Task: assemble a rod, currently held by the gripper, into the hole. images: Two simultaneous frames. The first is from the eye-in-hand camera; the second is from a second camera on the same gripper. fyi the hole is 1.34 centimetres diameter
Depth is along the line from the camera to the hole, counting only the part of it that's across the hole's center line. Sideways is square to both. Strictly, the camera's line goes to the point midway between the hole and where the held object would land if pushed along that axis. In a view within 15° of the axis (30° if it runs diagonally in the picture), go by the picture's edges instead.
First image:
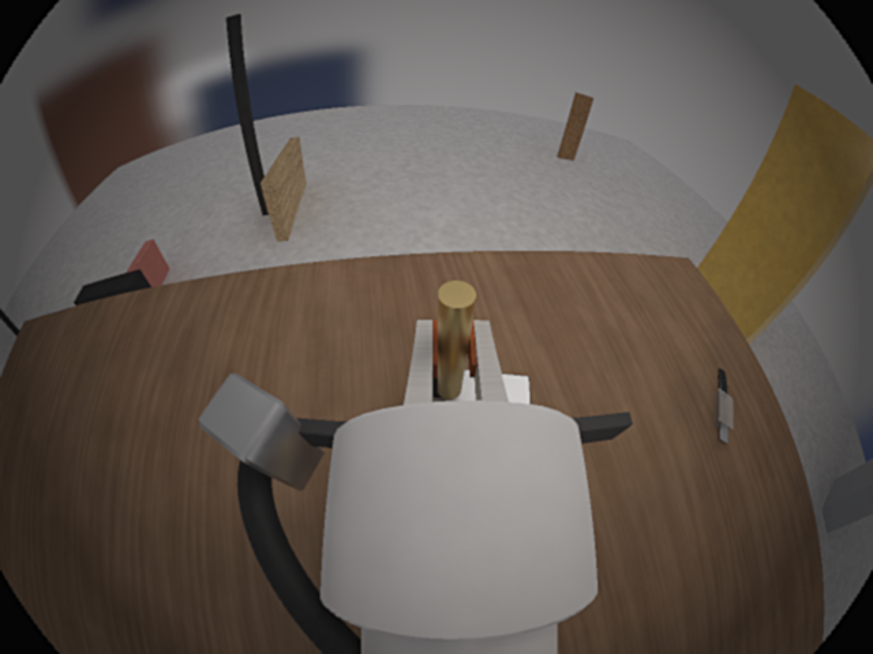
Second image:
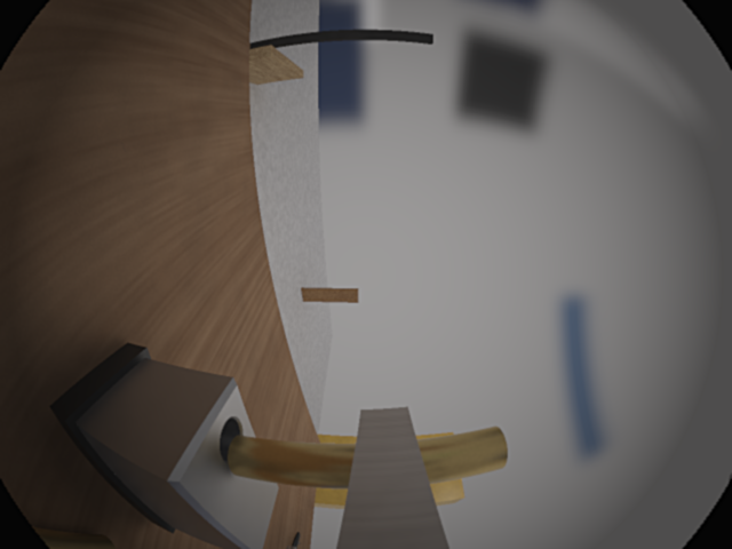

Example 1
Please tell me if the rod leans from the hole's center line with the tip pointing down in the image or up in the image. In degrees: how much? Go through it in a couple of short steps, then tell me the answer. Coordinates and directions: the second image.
Tip at (239, 455)
50 mm back along its center line: (416, 462)
If it were straight, that would be at (414, 470)
The difference has a component of 7.5 px up in the image
At about 3.41 px/mm, that's 7.5 / 3.41 = 2.2 mm
Its rear end leans asin(2.2 / 50) = 3° that way, so its tip points down in the image
So: Down, 3 degrees
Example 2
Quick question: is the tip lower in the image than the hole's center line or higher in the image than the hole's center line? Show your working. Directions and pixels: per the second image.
Tip at (239, 455), hole at (232, 440)
Gap along the axis ≈ 0.7 mm
Pushed straight in, it lands at (237, 455)
Its miss has a component of 13.4 px down in the image
Scale that way ≈ 3.19 px/mm
Offset = 13.4 / 3.19 = 4.2 mm
So: Lower
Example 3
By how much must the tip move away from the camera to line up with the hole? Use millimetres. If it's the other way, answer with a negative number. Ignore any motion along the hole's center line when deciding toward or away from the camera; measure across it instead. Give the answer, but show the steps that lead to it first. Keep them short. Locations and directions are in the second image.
The second image: tip at (239, 455), hole at (232, 440)
The first image: tip at (449, 388), hole at (438, 386)
Let g be the gap along the axis, d the offset away from the second image's camera, and s the offset downward in the second image
s ≈ 4.2 mm
In the second image it looks 2.7 mm out along the axis: 0.89 g + 0.46 d - 0.01 s = 2.7
In the first image it looks 6.2 mm across the axis (right is positive): 0.8 d + 0.6 s = 6.2
Solving: g = 0.7 mm, d = 4.6 mm
So: -4.6
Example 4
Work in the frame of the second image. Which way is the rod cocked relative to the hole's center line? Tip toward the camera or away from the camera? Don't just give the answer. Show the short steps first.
If it were straight, the rod would be seen about 65° from end-on
It's seen about 61° from end-on
Its rear end leans 65 - 61 = 4° toward the camera, so its tip points away from the camera
So: Away
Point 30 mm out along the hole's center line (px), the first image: (444, 357)
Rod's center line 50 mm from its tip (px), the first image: (454, 333)
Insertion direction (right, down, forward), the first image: [-0.09, 0.60, 0.79]
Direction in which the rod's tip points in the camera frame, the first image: [0.00, 0.61, 0.79]
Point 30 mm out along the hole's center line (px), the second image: (337, 455)
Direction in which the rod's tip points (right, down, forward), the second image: [-1.00, 0.07, 0.03]
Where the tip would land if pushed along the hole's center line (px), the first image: (449, 389)
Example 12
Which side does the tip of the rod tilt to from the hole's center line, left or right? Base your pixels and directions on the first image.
Right
